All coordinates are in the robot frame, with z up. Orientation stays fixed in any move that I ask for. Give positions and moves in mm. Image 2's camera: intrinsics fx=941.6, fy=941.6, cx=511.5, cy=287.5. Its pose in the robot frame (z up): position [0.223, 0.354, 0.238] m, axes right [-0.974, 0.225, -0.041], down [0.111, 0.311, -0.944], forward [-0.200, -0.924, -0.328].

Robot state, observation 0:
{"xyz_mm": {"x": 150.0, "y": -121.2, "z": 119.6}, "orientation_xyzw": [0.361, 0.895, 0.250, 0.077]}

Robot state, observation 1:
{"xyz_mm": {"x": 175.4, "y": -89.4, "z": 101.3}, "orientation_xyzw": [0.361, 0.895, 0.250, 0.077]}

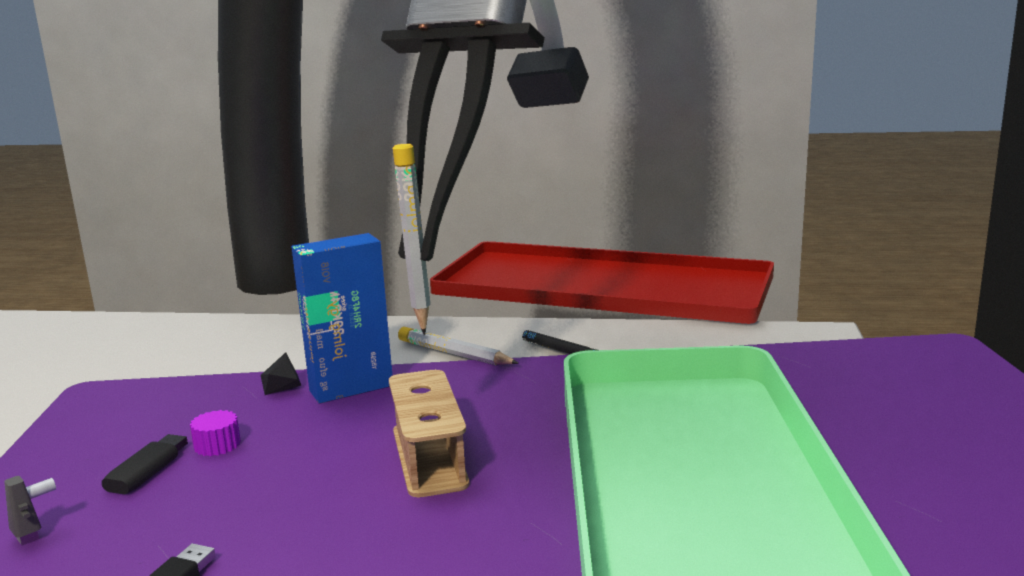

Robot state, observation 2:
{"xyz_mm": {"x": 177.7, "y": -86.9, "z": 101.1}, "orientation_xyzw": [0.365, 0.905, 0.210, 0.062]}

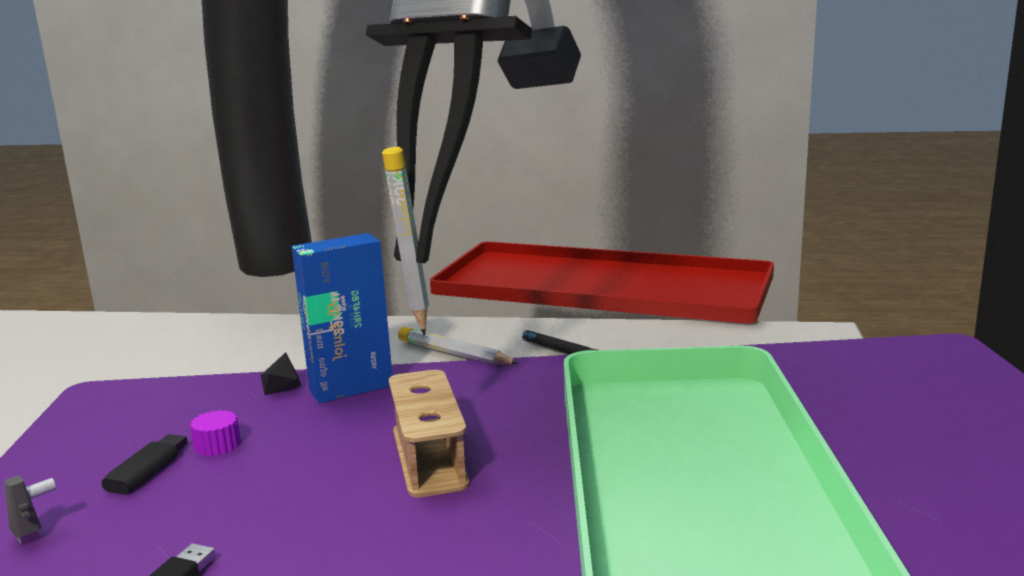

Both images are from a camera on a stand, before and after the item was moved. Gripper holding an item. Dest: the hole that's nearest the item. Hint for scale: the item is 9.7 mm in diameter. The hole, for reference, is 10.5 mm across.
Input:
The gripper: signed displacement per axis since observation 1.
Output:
{"x": 2.3, "y": 2.5, "z": -0.2}

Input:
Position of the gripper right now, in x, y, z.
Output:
{"x": 177.7, "y": -86.9, "z": 101.1}
